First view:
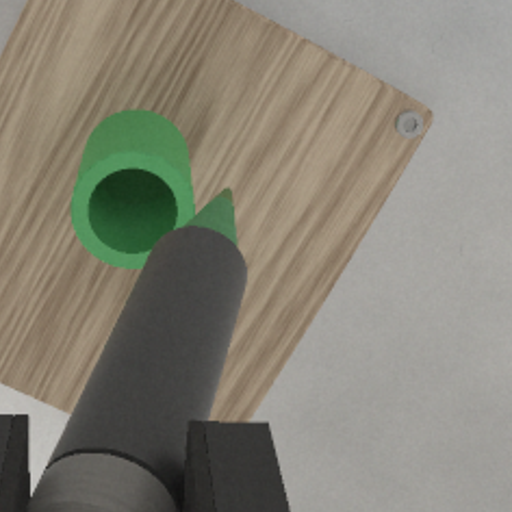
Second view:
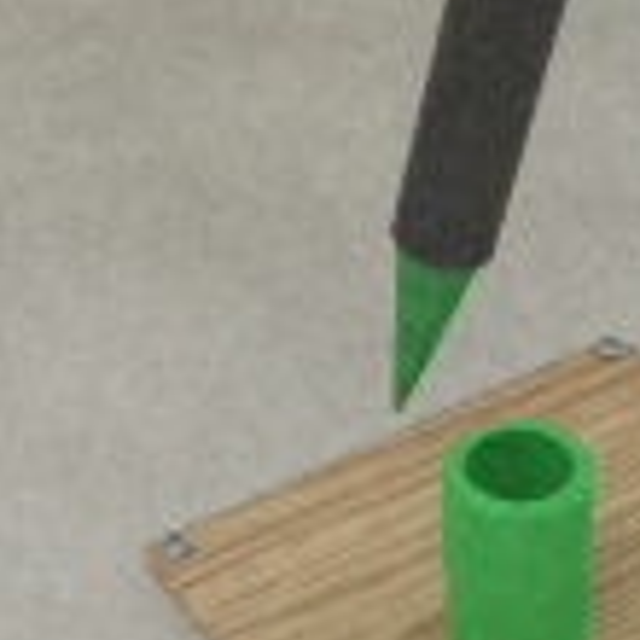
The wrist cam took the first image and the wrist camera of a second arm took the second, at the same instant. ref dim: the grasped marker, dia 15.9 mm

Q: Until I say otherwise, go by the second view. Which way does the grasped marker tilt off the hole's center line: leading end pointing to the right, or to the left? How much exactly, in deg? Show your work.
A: Leading end at [397, 409]
50 mm back along its center line: [468, 144]
If it were straight, that would be at [388, 134]
The difference has a component of 79.8 px to the right
At about 7.08 px/mm, that's 79.8 / 7.08 = 11.3 mm
Its tail end leans asin(11.3 / 50) = 13° that way, so its leading end points to the left
Answer: 13° left

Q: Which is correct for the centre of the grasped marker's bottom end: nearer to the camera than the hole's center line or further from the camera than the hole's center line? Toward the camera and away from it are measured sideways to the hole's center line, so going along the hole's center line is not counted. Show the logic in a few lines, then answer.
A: The second view: leading end at [397, 409], hole at [519, 465]
The first view: leading end at [227, 191], hole at [132, 211]
Let g be the gap along the axis, d the offset away from the second view's camera, and s the offset to the right in the second view
s ≈ -19.2 mm
In the second view it looks 8.3 mm out along the axis: 0.76 g + 0.65 d + 0.03 s = 8.3
In the first view it looks -4.9 mm out along the axis: 0.32 g + 0.81 d + 0.5 s = -4.9
Solving: g = 10.1 mm, d = 1.8 mm
Answer: further

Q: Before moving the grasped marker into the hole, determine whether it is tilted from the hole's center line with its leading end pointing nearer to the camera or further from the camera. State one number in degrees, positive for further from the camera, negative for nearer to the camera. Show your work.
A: If it were straight, the grasped marker would be seen about 51° from end-on
It's seen about 51° from end-on
Its tail end leans 51 - 51 = 0°
Answer: 0

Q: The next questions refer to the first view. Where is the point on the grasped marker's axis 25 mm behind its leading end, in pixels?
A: [205, 249]

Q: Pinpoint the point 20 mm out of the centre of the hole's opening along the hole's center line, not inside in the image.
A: [130, 247]

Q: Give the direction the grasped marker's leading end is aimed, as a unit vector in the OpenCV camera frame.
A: [0.21, -0.45, 0.87]

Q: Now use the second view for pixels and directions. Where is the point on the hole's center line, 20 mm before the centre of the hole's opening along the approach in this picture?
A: [520, 365]

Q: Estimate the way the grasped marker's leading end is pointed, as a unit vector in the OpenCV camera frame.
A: [-0.19, 0.75, 0.63]

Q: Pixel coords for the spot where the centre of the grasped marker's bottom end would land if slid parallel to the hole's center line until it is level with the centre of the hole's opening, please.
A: [399, 458]

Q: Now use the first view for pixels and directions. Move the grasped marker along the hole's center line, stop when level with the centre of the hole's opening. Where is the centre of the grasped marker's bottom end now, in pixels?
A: [224, 176]

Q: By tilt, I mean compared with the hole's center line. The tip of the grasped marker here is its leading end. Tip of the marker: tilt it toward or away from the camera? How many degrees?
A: Away, 5°
